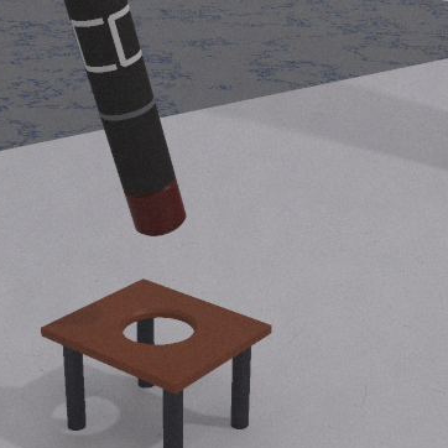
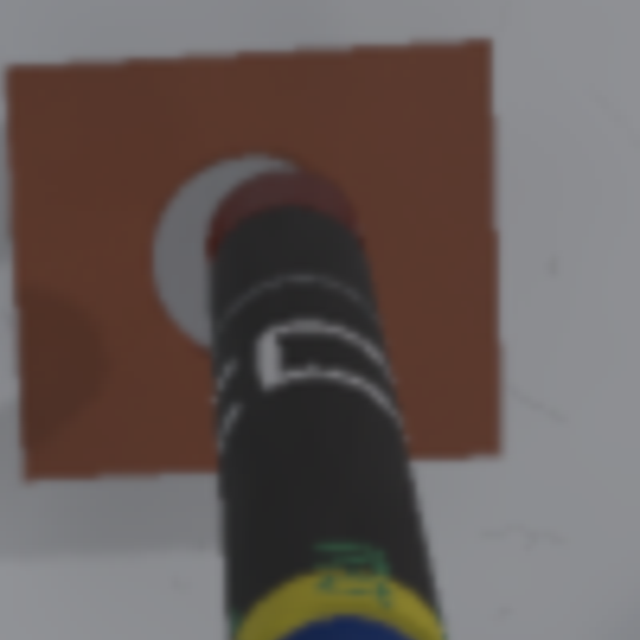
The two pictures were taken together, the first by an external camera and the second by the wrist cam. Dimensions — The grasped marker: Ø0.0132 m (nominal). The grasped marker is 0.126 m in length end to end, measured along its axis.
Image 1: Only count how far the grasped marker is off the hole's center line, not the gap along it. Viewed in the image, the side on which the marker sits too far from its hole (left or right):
Right
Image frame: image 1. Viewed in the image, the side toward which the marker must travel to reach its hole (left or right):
Left
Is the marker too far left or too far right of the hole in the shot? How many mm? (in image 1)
Right, 1.0 mm
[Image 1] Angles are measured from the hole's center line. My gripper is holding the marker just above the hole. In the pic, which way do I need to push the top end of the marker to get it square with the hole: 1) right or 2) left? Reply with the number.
1
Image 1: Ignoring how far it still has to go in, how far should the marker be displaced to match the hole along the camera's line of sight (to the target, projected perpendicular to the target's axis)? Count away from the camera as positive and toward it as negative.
-2.2 mm
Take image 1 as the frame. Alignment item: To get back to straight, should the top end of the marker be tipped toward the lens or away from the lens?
The top end should be tipped 8° away from the lens.
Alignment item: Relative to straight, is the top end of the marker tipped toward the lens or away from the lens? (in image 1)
The top end is tipped 8° toward the lens.
